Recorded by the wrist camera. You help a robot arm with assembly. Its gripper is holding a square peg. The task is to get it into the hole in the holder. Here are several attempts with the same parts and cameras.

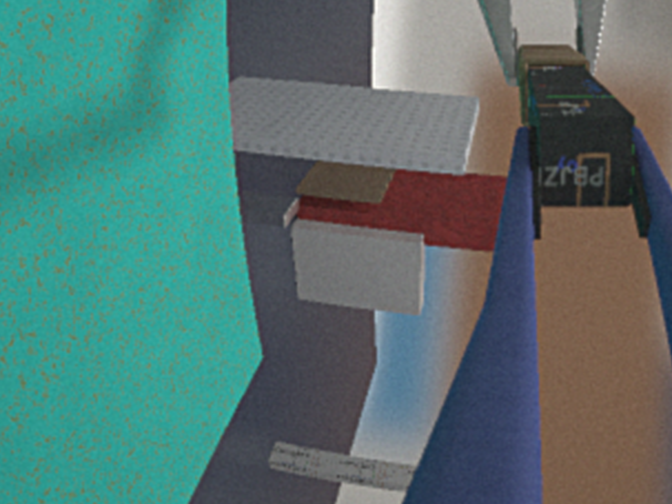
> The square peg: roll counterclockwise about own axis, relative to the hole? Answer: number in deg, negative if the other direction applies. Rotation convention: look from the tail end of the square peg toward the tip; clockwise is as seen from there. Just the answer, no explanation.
0
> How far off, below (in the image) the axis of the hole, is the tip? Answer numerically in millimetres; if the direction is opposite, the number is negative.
0
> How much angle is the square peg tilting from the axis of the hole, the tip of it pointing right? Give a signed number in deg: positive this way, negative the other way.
0
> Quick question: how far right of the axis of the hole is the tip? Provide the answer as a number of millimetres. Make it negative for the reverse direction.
0
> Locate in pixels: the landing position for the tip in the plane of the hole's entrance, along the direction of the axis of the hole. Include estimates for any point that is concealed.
[555, 93]

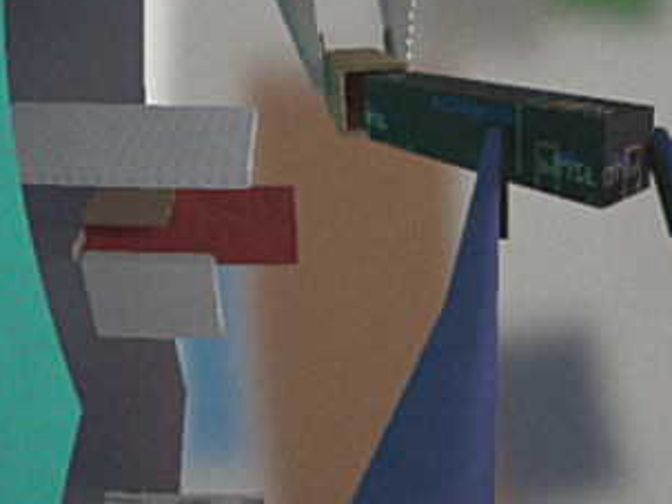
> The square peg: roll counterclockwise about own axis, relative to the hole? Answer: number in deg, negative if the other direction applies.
0
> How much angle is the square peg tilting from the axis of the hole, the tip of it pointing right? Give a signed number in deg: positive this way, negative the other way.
-24
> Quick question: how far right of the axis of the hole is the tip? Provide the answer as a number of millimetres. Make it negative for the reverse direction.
5
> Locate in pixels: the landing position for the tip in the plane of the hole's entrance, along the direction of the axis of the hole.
[385, 99]

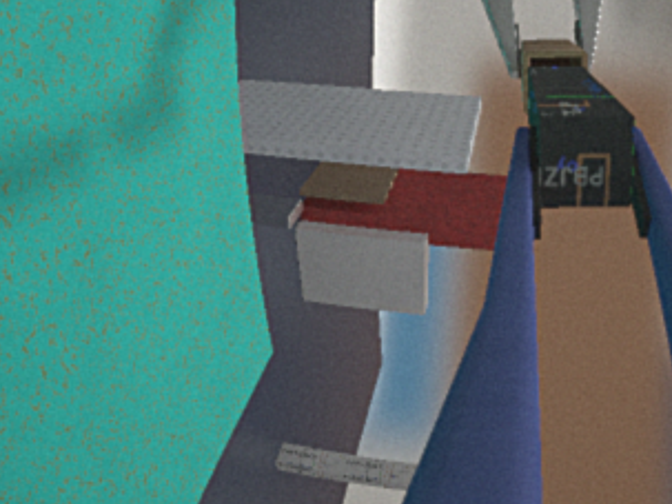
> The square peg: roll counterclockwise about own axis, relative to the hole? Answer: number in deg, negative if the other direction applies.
-1
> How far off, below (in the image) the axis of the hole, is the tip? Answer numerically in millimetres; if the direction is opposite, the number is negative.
2
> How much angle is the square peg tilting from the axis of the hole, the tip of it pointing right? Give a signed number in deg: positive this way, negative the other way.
0
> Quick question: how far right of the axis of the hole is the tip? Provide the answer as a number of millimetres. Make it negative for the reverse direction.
-1
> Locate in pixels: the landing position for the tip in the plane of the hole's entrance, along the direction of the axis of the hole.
[552, 86]

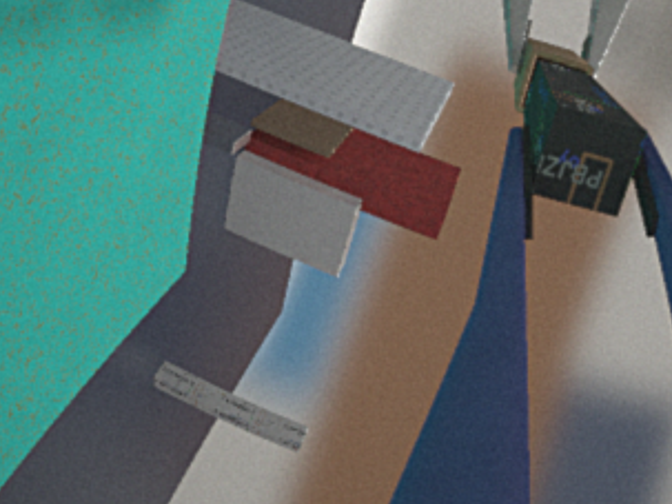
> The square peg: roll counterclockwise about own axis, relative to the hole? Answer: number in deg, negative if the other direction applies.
0
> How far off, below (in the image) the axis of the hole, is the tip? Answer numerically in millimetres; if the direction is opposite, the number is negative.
0
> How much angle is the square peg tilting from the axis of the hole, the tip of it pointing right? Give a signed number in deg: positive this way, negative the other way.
0
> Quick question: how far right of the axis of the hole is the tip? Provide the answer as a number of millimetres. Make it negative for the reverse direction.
0
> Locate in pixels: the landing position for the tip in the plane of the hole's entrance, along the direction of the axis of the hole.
[554, 88]

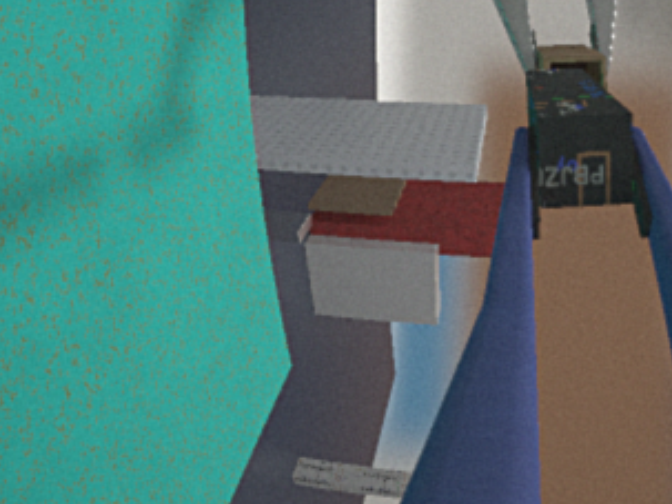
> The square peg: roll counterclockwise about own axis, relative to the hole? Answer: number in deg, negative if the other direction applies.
0
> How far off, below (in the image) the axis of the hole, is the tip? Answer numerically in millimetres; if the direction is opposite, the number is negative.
1
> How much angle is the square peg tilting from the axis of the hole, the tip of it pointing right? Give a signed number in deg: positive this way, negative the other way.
0
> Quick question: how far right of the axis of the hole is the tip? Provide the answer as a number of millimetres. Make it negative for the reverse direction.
-11
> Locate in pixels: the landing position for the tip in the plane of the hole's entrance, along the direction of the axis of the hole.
[550, 89]

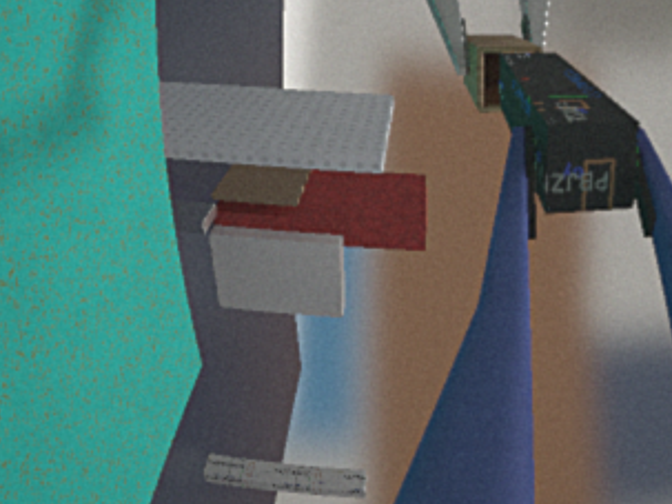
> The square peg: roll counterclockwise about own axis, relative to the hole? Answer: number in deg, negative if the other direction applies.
0
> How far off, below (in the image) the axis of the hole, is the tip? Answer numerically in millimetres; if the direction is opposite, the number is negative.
-2
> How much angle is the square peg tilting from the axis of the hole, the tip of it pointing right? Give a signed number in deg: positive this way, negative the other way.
2
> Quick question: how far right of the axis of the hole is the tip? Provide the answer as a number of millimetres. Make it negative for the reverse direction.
5
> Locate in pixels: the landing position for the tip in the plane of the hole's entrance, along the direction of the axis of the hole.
[522, 75]

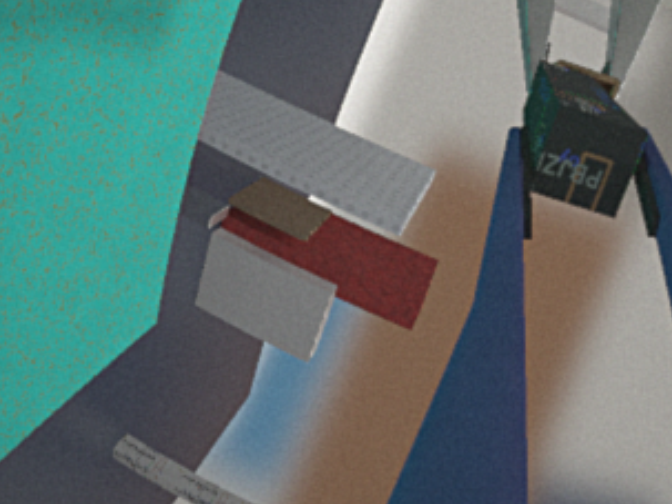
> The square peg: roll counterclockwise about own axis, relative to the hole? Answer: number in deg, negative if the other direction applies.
0
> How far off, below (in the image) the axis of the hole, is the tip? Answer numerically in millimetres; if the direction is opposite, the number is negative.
-3
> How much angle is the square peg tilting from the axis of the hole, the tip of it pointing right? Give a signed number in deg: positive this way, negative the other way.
2
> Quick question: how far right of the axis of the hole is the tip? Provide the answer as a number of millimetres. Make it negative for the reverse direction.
-10
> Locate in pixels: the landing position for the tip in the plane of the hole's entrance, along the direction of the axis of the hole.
[556, 94]

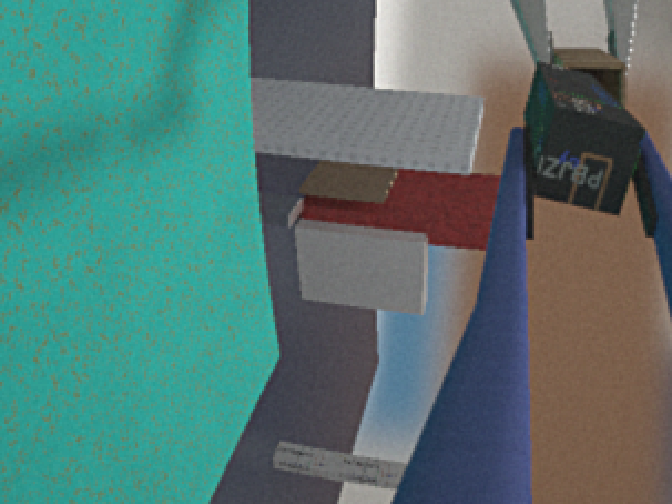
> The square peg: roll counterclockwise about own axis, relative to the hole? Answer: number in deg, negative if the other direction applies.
-15
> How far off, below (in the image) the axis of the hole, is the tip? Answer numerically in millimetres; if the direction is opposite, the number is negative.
-2
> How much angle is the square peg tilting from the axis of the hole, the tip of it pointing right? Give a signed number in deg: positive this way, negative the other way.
0
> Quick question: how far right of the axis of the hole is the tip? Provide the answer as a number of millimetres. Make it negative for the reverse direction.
-17
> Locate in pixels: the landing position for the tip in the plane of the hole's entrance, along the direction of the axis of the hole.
[554, 89]
